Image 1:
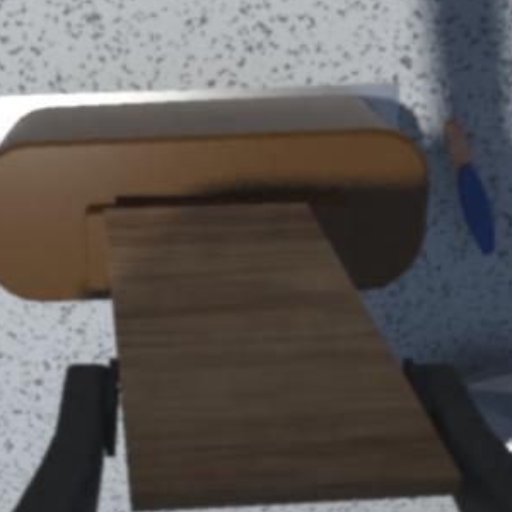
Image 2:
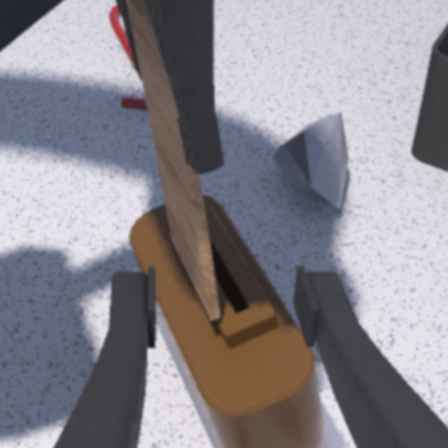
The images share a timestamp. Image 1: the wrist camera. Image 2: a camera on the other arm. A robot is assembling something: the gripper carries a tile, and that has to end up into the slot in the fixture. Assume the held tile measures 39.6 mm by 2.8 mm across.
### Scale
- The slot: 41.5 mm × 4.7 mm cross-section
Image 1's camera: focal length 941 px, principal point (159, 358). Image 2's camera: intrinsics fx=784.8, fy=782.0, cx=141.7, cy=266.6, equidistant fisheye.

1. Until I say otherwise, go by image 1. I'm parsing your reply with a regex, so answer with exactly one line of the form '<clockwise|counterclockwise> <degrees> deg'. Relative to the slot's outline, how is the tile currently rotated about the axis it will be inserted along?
clockwise 2 deg

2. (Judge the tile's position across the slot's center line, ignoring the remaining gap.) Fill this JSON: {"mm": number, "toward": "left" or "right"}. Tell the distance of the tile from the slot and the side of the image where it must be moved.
{"mm": 1.2, "toward": "right"}

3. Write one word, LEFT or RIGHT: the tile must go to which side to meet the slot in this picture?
RIGHT

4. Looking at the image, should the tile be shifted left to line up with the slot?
No

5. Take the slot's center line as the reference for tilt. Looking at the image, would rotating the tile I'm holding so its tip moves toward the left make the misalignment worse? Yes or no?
Yes

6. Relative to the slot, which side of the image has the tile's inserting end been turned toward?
Left

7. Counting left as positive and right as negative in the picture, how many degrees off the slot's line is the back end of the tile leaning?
-3°

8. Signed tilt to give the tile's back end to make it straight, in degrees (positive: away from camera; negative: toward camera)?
-8°

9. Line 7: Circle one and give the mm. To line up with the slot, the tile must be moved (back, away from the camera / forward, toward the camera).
Back, away from the camera, 8.3 mm
